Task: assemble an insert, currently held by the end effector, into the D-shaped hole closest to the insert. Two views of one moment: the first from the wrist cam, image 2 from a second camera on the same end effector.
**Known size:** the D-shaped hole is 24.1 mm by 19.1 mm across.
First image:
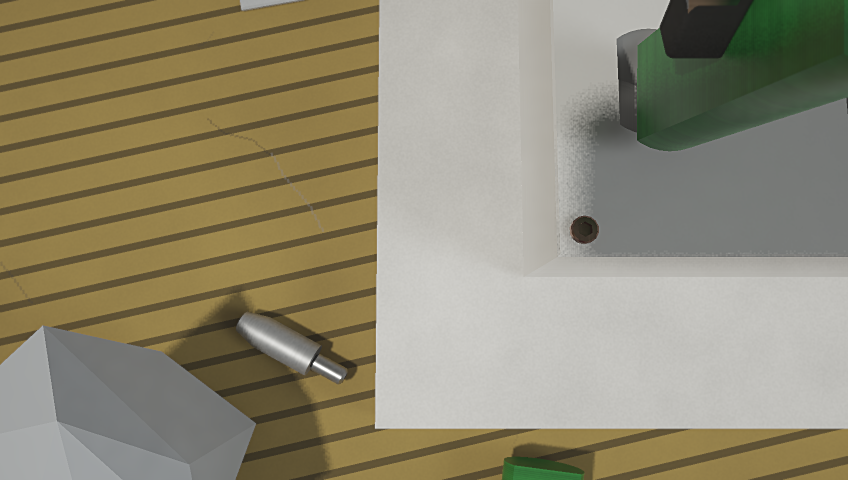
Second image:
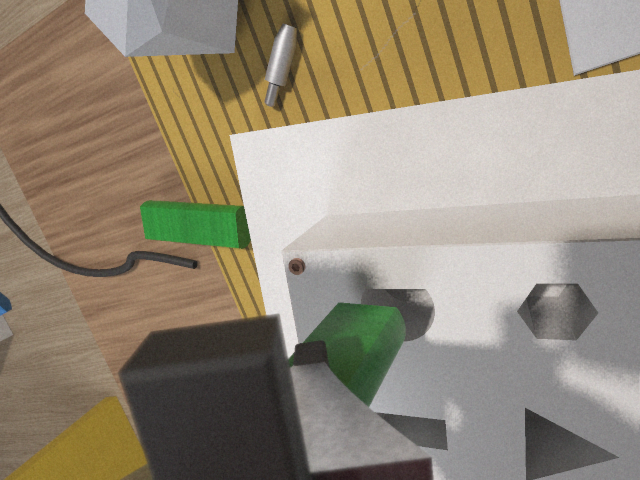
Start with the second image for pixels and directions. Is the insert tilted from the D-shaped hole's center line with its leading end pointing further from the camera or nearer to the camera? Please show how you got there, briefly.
Leading end at (369, 323)
20 mm back along its center line: (342, 362)
If it were straight, that would be at (351, 360)
The difference has a component of 6.0 px further from the camera
At about 3.04 px/mm, that's 6.0 / 3.04 = 2.0 mm
Its rear end leans asin(2.0 / 20) = 6° that way, so its leading end points nearer to the camera
So: Nearer
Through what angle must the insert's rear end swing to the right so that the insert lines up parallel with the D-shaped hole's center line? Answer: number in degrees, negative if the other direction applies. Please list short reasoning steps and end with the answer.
Leading end at (369, 323)
20 mm back along its center line: (342, 362)
If it were straight, that would be at (351, 360)
The difference has a component of 8.3 px to the left
At about 3.82 px/mm, that's 8.3 / 3.82 = 2.2 mm
Its rear end leans asin(2.2 / 20) = 6° that way, so its leading end points to the right
So: 6
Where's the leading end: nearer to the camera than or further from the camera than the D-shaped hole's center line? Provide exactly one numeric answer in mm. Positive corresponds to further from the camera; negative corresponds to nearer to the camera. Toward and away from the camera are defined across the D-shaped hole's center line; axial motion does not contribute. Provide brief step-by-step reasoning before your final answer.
The second image: leading end at (369, 323), D-shaped hole at (396, 308)
The first image: leading end at (669, 93), D-shaped hole at (651, 81)
Let g be the gap along the axis, d the offset away from the second image's camera, and s the offset to the right in the second image
s ≈ -6.1 mm
In the second image it looks 7.3 mm out along the axis: 0.49 g + 0.87 d + 0.04 s = 7.3
In the first image it looks 4.3 mm across the axis (right is positive): 0.96 d - 0.27 s = 4.3
Solving: g = 10.5 mm, d = 2.8 mm
So: 2.8
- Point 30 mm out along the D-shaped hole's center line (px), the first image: (709, 15)
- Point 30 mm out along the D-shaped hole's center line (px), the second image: (377, 361)
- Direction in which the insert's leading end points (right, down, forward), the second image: [0.46, -0.35, 0.82]
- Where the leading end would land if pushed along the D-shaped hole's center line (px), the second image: (376, 308)
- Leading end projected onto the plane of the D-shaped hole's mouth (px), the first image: (651, 111)
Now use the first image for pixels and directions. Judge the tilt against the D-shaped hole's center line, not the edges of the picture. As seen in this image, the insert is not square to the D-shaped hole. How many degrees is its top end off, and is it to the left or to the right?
2 degrees, to the right
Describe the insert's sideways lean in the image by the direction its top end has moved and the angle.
Right, 2°
